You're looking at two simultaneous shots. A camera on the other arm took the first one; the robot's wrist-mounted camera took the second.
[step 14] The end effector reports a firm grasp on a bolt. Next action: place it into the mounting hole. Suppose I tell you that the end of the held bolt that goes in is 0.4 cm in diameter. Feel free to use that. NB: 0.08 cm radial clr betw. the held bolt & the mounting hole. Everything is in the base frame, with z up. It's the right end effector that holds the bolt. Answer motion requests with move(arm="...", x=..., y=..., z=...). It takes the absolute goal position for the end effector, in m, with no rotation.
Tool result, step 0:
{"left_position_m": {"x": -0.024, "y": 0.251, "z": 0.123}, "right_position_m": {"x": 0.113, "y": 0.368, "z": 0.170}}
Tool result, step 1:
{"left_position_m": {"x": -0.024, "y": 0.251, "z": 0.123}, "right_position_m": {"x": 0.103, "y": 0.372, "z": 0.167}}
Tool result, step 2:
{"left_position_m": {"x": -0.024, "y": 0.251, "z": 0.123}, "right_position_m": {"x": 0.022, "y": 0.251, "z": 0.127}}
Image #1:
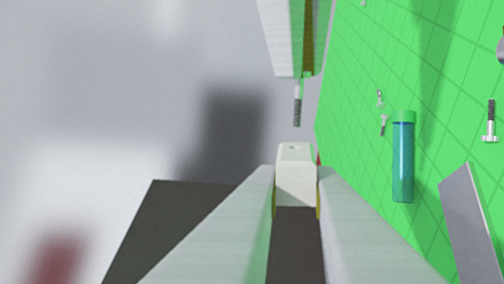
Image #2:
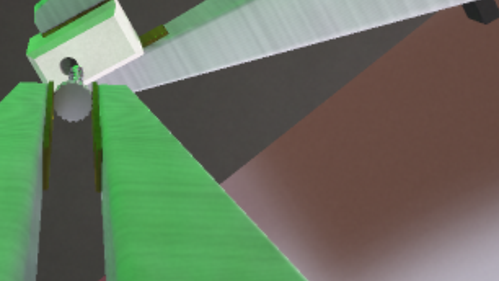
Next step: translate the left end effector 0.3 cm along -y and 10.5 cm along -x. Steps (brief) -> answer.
Now at {"x": -0.024, "y": 0.251, "z": 0.123}
Move by {"x": -0.105, "y": -0.003, "z": 0.000}
x: -0.024 - 0.105 = -0.129
y: 0.251 - 0.003 = 0.248
z: 0.123 + 0.000 = 0.123
Answer: move(arm="left", x=-0.129, y=0.248, z=0.123)
